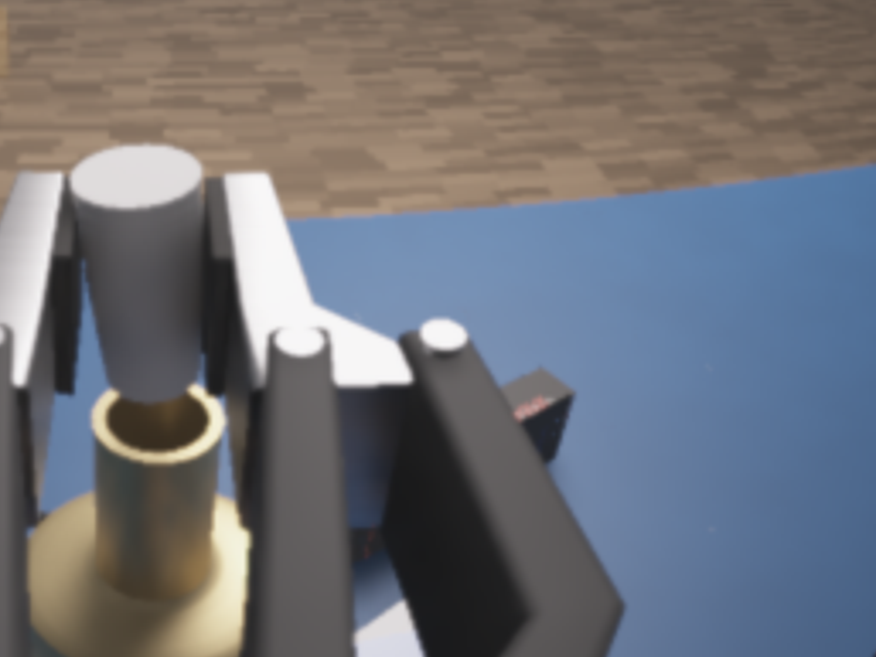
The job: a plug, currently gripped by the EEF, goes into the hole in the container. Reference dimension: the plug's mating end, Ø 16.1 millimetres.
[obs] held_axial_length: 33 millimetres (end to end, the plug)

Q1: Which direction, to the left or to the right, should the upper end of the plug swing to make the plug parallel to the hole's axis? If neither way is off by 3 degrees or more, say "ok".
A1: Right
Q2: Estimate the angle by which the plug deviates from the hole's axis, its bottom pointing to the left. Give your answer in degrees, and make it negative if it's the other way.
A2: -4.9
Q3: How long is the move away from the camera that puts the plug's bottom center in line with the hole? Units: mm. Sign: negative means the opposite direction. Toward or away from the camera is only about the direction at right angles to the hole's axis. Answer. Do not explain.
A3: 3
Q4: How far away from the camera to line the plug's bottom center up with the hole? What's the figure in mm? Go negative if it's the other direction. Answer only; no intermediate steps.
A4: 3
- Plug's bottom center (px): (153, 372)
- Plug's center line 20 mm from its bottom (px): (143, 260)
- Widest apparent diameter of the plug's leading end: 94 px
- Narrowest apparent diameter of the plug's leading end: 58 px
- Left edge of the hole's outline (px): (104, 416)
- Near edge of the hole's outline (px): (156, 453)
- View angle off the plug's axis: 51.0 degrees
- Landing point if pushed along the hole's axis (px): (151, 431)
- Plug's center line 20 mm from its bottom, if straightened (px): (155, 259)
